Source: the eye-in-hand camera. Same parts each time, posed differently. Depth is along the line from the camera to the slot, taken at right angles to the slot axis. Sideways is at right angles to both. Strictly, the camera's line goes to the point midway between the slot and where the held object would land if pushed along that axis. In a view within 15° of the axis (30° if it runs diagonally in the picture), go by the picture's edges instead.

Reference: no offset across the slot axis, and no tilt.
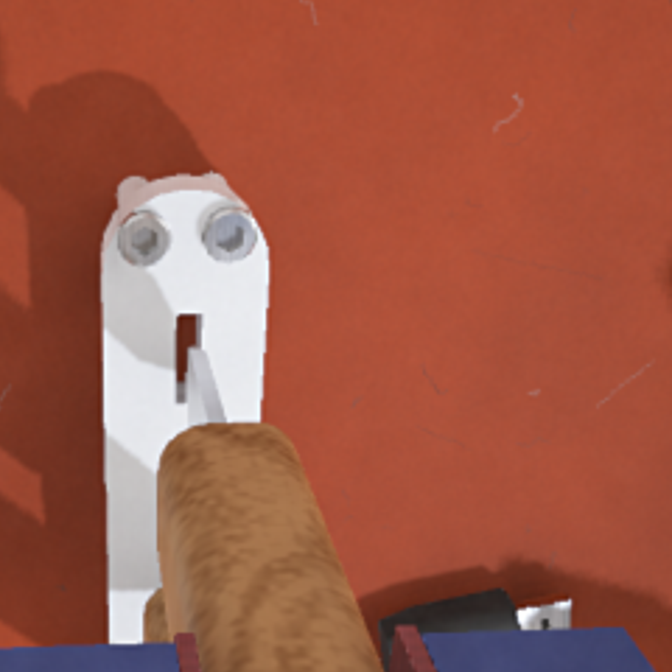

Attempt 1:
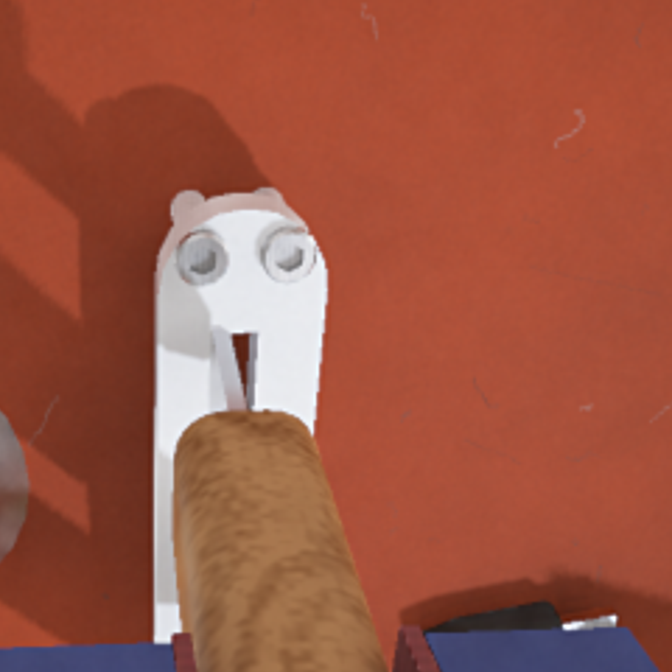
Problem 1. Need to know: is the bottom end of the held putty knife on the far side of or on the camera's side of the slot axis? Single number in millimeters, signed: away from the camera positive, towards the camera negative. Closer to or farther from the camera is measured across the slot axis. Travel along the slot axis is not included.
-6.0
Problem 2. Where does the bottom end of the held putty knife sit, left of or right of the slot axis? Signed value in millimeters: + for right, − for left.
-2.5

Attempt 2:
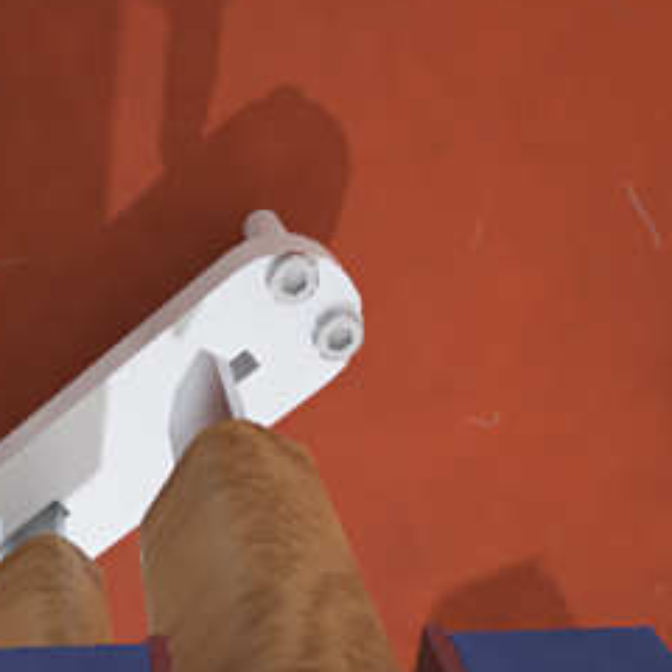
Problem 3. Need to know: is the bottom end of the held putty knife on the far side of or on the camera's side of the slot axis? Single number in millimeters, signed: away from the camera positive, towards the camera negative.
-6.7
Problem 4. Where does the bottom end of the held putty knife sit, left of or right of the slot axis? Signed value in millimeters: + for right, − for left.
-2.5

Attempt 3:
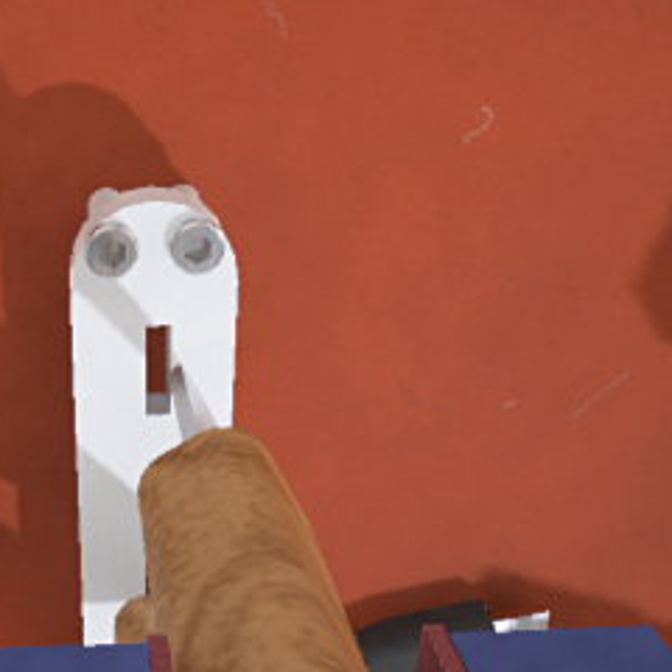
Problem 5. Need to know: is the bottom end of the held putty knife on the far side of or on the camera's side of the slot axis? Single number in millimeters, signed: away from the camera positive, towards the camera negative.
+1.8
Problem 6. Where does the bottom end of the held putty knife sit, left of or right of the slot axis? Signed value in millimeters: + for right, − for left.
+3.7

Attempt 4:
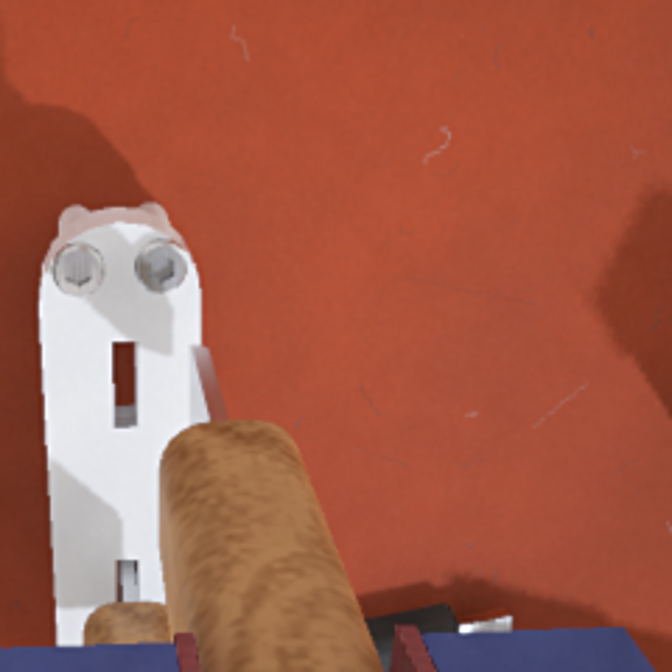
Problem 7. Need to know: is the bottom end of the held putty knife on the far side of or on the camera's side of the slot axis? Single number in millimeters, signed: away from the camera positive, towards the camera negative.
-2.9
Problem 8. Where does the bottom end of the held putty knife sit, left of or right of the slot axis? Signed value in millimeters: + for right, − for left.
+9.2

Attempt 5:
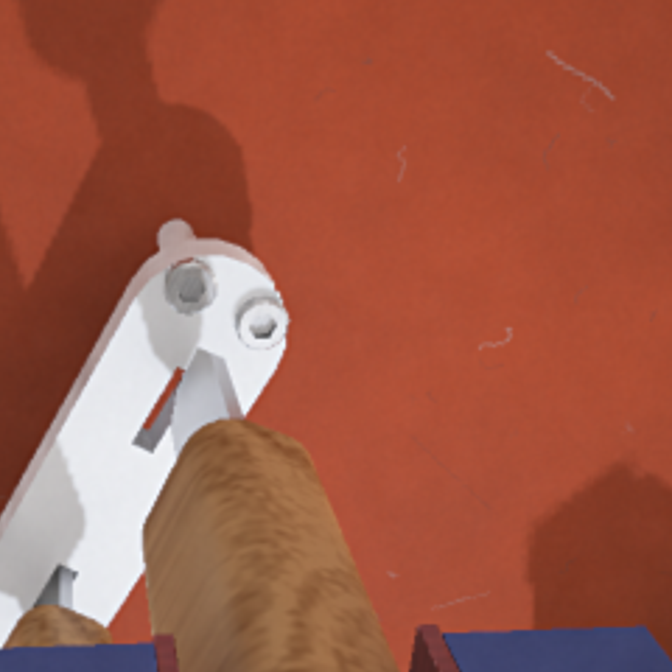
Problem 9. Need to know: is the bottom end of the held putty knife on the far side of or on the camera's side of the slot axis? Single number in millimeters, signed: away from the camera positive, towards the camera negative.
-5.7
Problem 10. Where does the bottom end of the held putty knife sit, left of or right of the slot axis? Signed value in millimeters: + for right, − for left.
+4.5

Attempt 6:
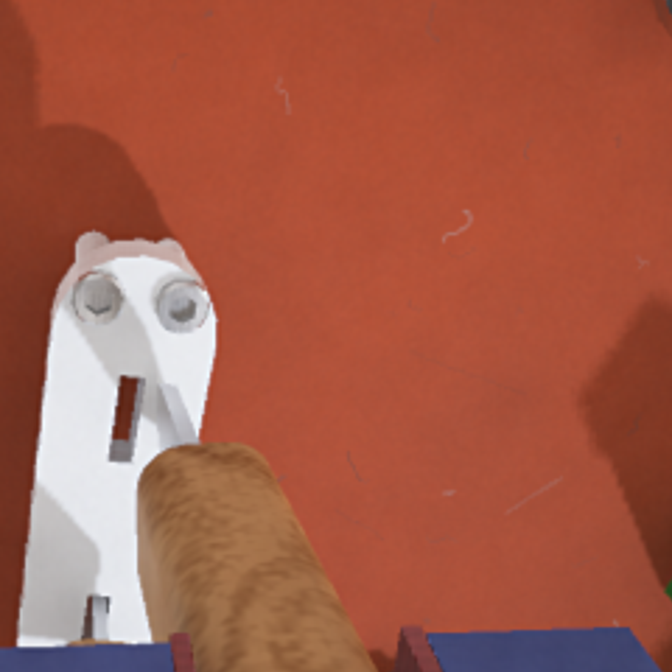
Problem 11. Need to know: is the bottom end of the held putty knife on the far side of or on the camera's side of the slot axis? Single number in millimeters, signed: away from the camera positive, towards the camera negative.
-1.3
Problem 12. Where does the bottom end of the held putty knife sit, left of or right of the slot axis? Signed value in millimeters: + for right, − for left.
+4.9

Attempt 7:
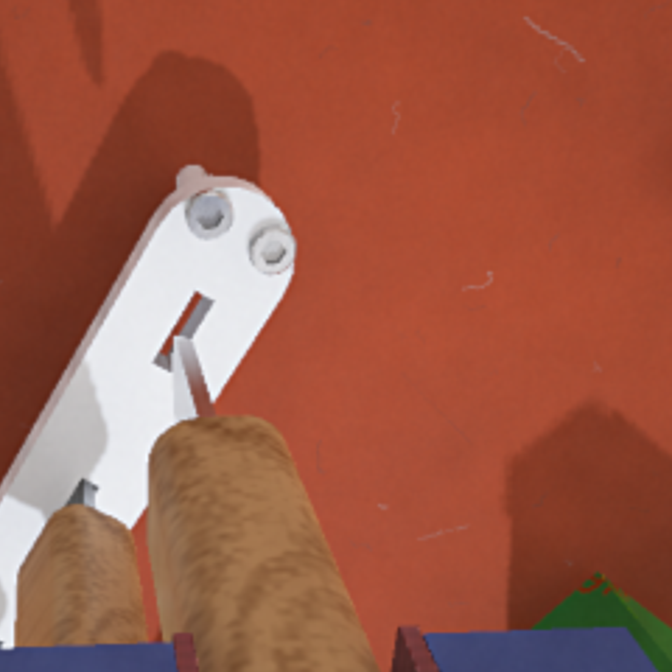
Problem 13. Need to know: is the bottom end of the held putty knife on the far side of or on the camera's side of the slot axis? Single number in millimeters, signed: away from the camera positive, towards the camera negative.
-5.4
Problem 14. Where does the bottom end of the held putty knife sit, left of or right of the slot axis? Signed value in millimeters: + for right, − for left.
-1.9
